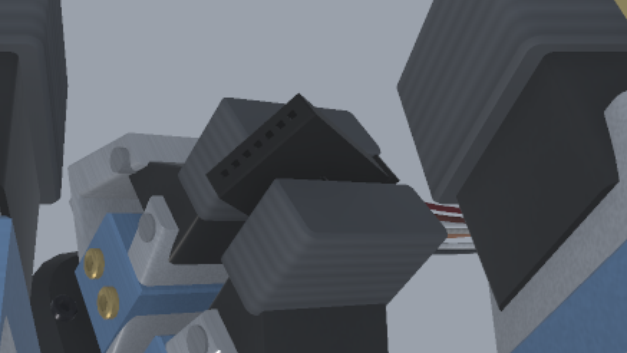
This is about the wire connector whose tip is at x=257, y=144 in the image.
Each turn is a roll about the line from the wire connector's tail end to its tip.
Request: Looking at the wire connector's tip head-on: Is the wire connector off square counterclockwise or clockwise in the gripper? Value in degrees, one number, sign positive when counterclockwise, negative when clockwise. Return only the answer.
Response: 2
